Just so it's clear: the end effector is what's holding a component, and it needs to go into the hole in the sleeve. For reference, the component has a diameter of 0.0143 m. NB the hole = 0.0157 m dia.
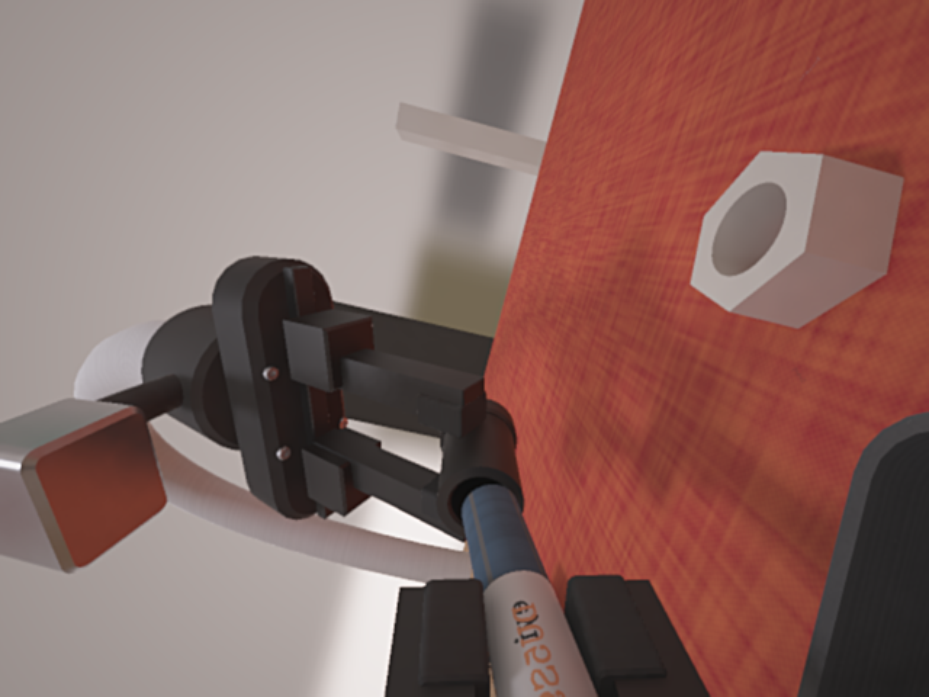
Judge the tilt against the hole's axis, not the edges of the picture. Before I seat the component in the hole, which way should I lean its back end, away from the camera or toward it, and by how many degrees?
Away from the camera, by 4 degrees.
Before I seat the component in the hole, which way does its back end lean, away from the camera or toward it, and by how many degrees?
Toward the camera, by 4 degrees.
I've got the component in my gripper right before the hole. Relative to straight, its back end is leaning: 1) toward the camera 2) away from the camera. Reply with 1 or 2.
1
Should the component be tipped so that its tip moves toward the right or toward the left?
Its tip should move toward the right.
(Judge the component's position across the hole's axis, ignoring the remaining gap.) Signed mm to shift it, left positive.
2.4 mm
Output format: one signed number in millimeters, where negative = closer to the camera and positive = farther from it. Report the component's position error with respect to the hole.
-0.9
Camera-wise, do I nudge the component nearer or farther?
farther
